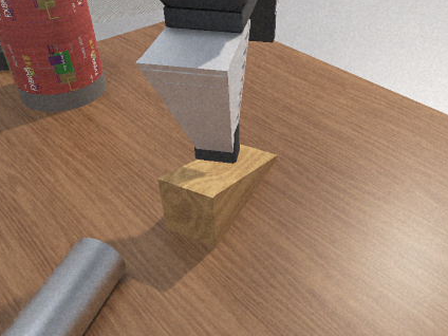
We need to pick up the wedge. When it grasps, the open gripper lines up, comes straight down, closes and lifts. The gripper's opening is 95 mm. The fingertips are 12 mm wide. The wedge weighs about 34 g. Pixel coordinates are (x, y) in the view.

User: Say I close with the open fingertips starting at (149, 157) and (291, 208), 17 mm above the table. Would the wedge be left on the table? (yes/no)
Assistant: no
